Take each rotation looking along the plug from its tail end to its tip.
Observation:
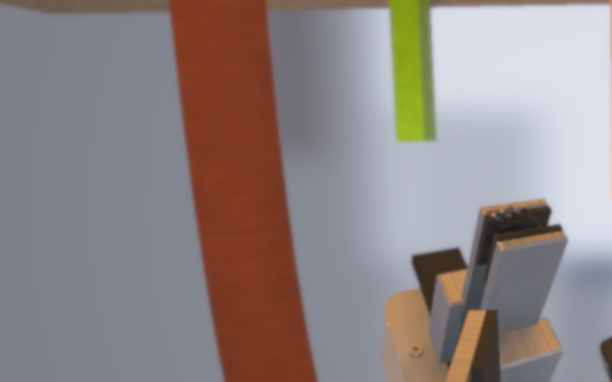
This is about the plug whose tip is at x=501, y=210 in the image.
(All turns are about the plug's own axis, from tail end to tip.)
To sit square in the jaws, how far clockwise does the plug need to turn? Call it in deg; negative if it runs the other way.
12
